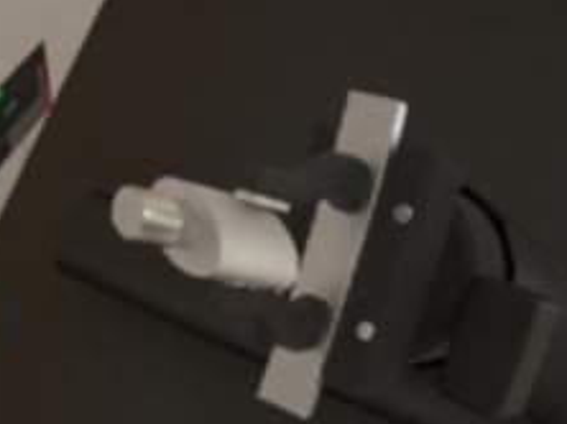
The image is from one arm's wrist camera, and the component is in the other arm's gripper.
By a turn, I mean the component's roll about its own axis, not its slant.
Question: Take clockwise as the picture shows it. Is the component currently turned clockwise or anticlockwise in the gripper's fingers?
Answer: Clockwise

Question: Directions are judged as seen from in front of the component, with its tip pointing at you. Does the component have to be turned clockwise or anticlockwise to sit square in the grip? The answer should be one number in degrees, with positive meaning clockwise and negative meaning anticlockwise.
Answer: -19.8

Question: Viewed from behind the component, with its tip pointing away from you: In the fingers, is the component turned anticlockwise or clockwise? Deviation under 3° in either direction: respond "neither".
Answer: Anticlockwise

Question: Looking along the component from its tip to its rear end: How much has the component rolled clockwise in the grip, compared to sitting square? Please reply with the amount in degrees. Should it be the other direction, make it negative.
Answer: +19.8
